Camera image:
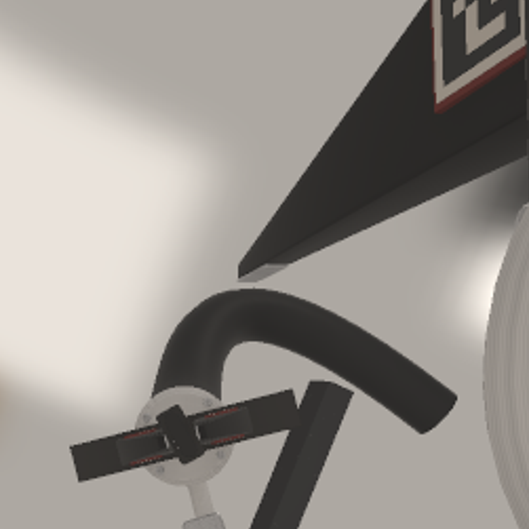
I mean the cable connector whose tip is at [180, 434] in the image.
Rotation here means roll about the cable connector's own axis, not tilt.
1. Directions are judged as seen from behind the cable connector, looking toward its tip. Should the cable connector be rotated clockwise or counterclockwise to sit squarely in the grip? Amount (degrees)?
Counterclockwise, 15 degrees
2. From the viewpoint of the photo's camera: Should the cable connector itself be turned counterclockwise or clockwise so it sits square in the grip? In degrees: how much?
Clockwise, 15 degrees
